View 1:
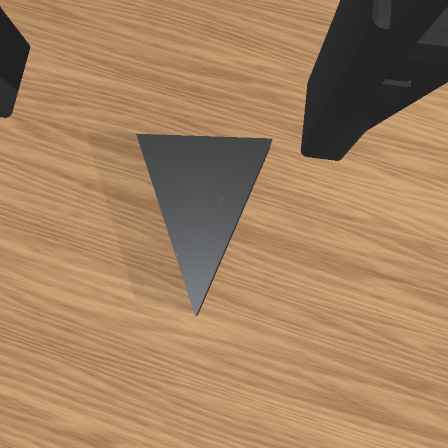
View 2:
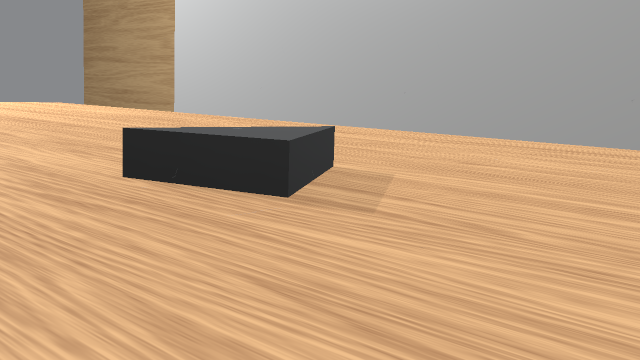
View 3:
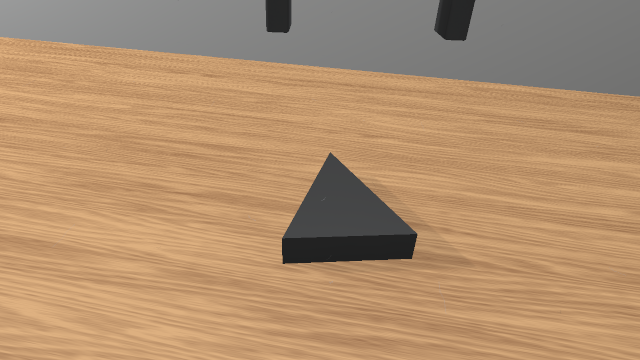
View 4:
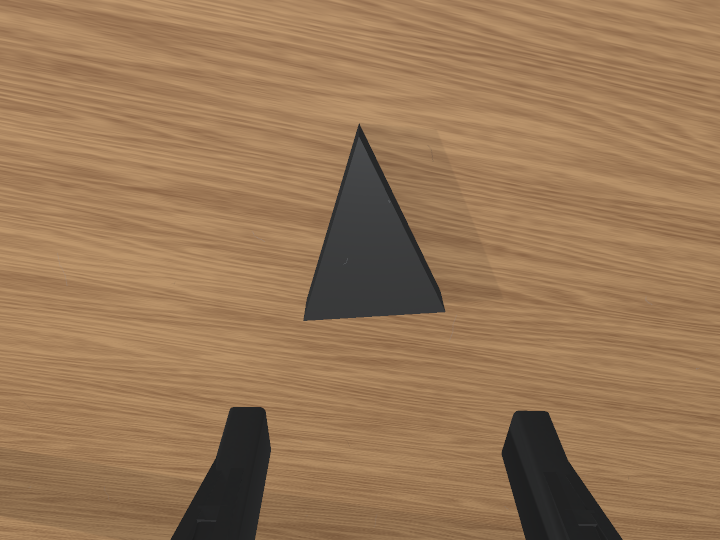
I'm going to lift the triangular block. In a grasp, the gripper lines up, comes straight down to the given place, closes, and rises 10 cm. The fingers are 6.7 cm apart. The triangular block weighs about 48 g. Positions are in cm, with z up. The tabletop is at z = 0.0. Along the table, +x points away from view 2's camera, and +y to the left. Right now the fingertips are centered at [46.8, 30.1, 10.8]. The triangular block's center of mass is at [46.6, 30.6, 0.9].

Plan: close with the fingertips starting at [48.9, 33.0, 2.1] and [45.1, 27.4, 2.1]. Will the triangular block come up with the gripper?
No.
